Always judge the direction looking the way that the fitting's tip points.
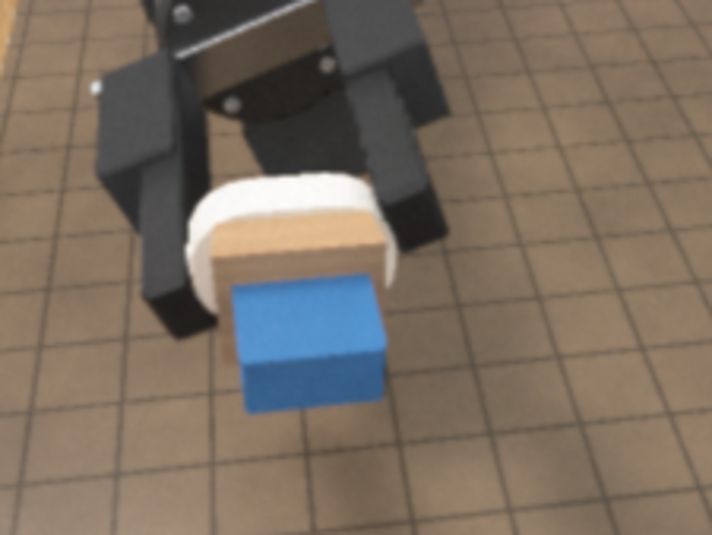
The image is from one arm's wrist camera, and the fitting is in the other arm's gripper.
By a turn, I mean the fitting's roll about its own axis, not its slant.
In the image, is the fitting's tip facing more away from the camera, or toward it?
toward
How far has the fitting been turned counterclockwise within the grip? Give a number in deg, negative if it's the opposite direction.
21
